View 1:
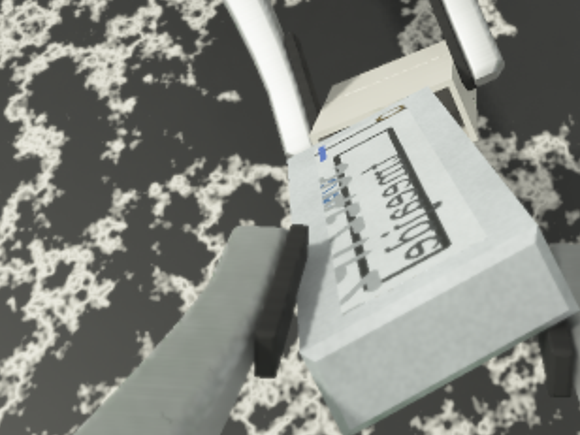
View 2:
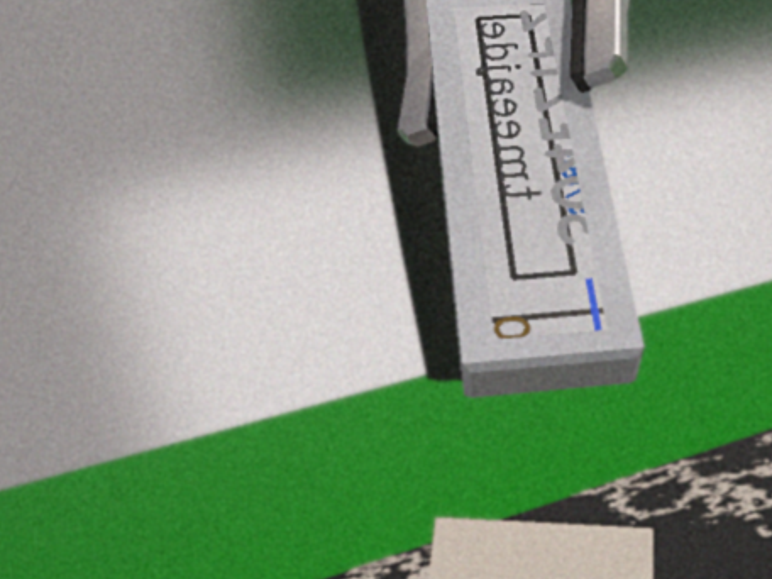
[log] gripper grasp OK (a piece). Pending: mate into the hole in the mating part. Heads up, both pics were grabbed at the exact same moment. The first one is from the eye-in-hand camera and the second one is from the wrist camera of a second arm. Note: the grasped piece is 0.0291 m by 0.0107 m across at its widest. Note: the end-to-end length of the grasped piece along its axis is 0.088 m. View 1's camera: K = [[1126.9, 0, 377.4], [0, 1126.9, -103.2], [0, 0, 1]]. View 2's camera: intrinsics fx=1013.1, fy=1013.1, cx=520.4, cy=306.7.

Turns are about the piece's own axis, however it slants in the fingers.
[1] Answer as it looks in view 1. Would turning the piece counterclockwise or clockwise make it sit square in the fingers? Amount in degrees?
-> clockwise, 29.2 deg
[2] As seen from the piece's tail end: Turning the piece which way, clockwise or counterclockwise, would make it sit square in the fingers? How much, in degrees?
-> clockwise, 29.2 deg
